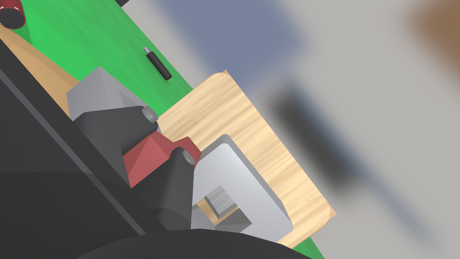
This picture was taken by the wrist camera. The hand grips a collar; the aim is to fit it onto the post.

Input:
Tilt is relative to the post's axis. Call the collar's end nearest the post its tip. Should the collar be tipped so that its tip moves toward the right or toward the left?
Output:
Its tip should move toward the right.
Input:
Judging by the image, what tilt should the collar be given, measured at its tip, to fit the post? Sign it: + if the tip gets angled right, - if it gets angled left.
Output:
10°
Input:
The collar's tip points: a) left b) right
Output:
a
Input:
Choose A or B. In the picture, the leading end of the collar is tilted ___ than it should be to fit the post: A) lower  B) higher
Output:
B
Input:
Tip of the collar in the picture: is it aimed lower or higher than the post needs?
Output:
higher
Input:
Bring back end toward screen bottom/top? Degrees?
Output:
Toward screen top, 14°
